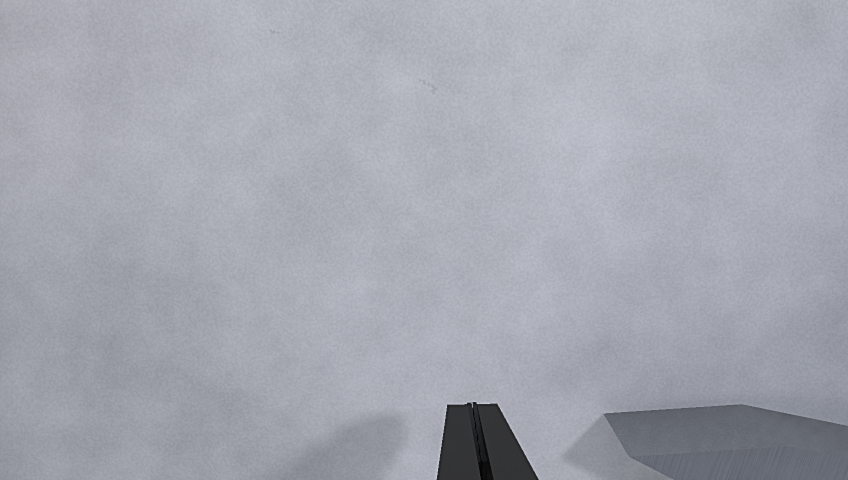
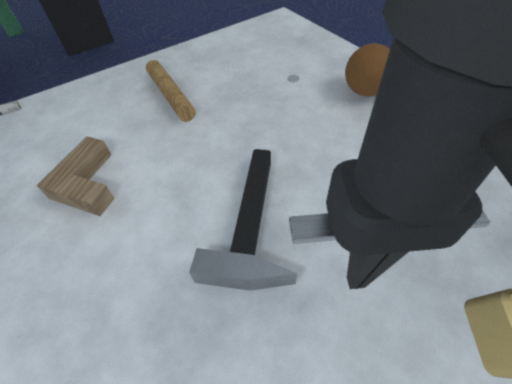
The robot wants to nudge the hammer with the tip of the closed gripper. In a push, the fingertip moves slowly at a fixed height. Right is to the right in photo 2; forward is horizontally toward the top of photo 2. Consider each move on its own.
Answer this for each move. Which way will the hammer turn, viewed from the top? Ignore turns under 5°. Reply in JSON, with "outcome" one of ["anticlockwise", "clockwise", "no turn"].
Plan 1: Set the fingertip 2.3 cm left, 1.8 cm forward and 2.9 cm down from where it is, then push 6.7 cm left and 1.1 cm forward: {"outcome": "clockwise"}
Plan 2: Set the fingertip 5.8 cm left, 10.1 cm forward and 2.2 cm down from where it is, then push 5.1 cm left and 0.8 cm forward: {"outcome": "anticlockwise"}
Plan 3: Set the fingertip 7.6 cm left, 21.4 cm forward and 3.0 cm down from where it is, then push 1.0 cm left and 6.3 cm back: {"outcome": "no turn"}
